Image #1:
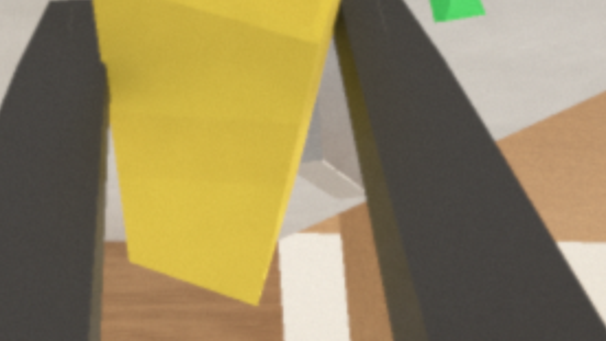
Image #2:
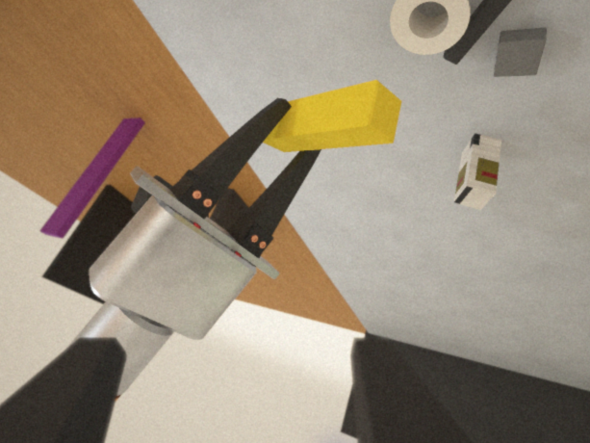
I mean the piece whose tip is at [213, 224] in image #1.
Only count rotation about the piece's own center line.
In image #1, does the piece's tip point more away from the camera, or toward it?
away
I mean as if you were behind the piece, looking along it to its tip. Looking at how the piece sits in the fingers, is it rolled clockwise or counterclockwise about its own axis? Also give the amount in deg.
21 deg clockwise
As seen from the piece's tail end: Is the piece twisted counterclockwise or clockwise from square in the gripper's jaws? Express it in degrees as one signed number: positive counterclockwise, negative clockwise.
-21
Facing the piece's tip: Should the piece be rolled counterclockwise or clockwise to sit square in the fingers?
clockwise
